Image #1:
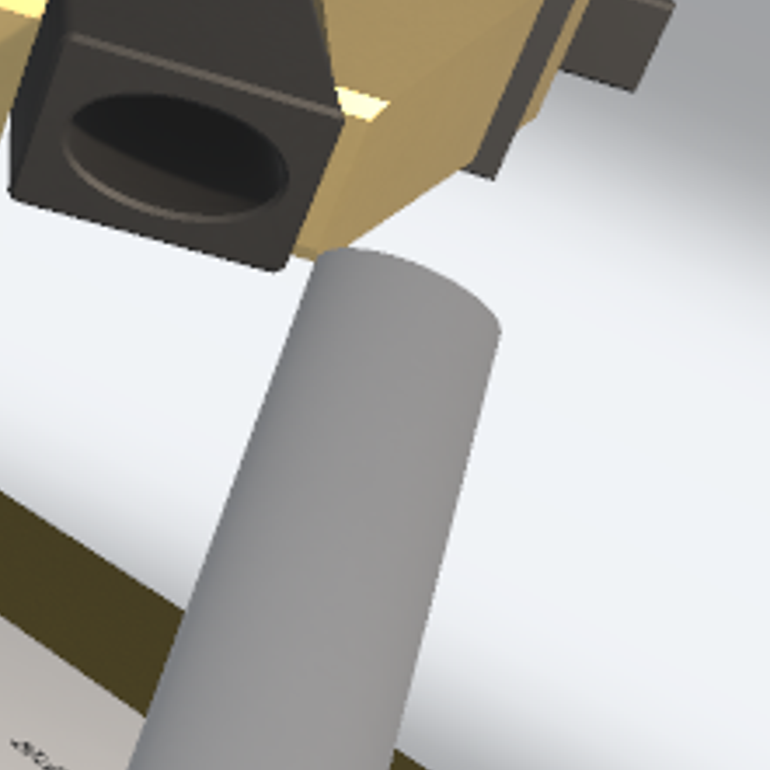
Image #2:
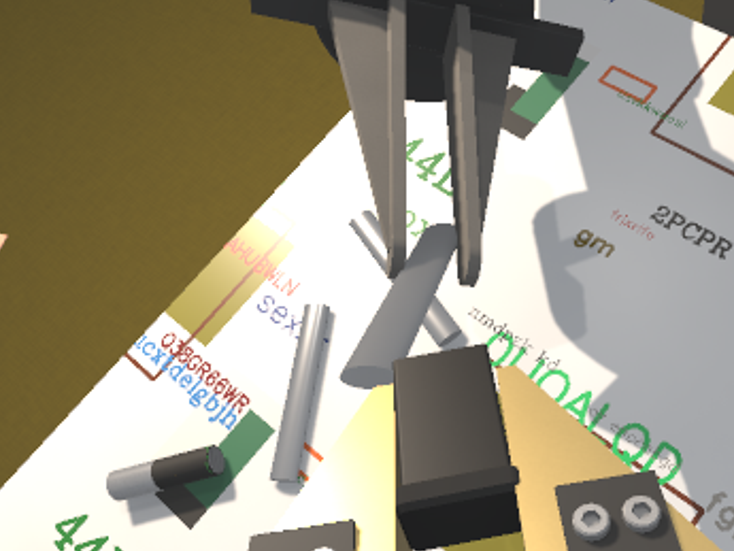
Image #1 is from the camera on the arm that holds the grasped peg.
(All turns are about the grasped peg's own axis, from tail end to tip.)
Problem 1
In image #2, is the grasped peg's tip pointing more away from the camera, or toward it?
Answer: Toward

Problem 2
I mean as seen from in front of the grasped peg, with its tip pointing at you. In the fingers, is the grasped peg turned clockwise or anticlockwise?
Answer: Anticlockwise

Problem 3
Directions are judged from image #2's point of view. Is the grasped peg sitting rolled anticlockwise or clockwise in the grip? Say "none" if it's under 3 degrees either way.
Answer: Anticlockwise

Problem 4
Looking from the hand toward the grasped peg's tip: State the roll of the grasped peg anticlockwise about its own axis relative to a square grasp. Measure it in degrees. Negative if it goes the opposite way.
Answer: -18
